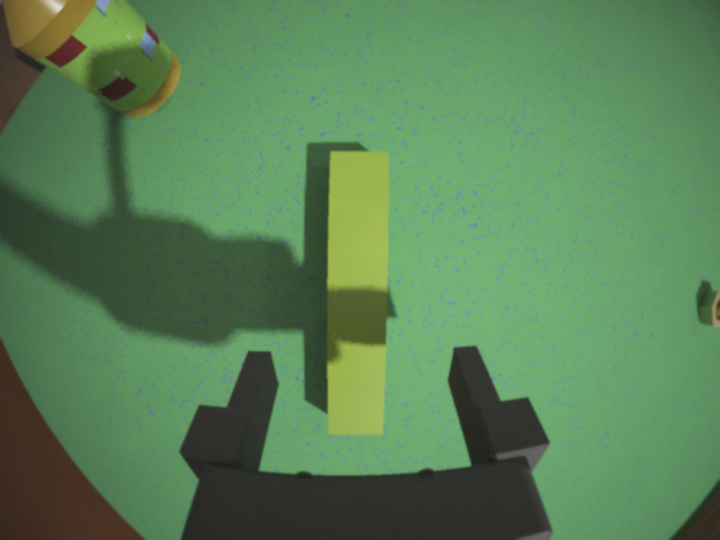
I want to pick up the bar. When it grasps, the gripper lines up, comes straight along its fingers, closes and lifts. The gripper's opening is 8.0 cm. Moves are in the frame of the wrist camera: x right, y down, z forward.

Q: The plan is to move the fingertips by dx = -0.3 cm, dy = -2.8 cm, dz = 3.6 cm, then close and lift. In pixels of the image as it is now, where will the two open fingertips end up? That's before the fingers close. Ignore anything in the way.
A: (285, 299) and (429, 295)

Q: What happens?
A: It's held firmly, and lifts cleanly.

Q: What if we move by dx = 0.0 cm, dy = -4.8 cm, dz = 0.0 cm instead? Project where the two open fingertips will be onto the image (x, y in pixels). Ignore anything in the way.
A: (273, 262) and (451, 258)

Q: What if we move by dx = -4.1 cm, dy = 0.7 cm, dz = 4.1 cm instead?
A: (228, 354) and (360, 355)
